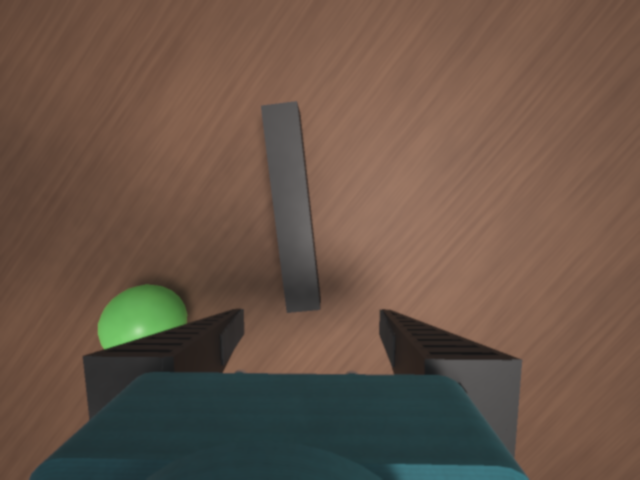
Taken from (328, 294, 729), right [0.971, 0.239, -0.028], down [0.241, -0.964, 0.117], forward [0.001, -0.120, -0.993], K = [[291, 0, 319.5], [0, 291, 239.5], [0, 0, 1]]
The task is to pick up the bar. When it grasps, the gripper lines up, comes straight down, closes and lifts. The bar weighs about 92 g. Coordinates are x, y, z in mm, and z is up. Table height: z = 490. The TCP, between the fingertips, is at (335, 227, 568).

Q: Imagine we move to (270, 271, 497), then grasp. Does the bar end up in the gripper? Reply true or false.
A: false

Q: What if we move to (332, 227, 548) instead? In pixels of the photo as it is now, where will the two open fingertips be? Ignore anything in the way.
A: (248, 308) and (369, 308)

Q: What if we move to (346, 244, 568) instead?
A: (269, 298) and (405, 298)

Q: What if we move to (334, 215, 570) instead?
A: (237, 341) and (373, 342)
